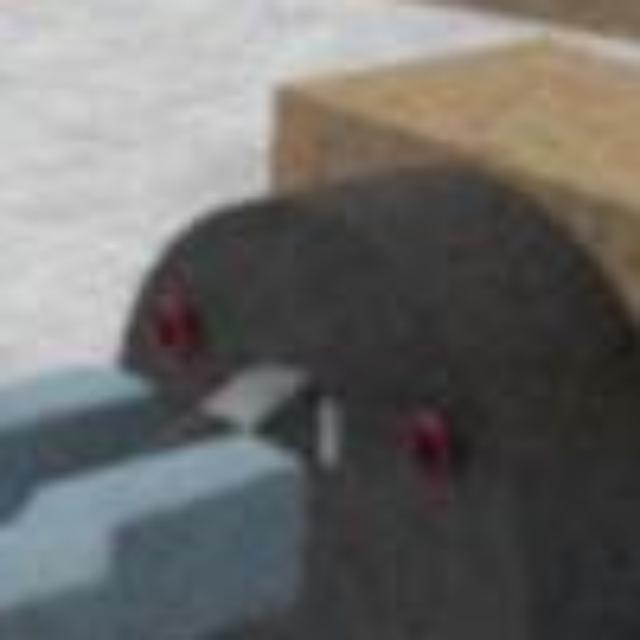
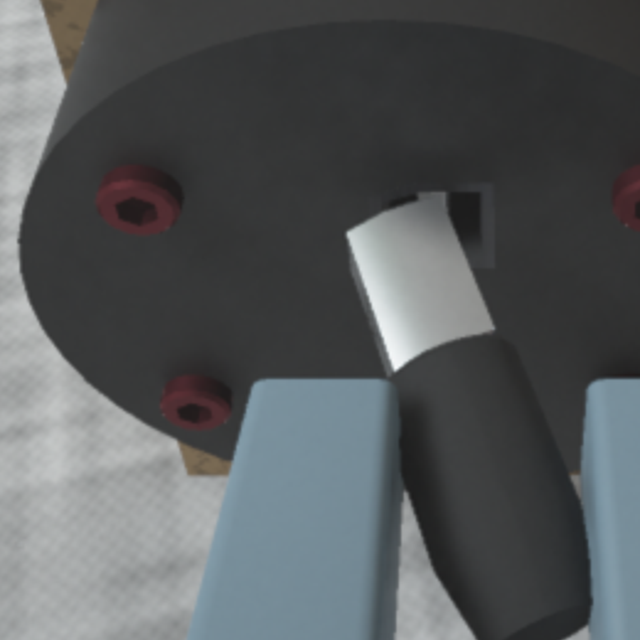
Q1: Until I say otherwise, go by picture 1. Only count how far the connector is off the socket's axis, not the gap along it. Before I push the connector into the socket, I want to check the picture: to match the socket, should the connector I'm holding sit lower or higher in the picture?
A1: lower

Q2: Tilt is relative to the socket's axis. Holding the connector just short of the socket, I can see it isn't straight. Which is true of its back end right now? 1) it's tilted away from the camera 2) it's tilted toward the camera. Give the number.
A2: 2

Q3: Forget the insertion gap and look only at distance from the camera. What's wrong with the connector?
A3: Too far from the camera.

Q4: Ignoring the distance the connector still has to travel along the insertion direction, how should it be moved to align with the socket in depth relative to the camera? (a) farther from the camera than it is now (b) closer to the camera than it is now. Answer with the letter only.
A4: b

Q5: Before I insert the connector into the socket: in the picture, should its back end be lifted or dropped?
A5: Lifted

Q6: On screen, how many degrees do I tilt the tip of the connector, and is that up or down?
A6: 17°, down

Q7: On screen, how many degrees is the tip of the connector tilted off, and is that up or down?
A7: 17°, up
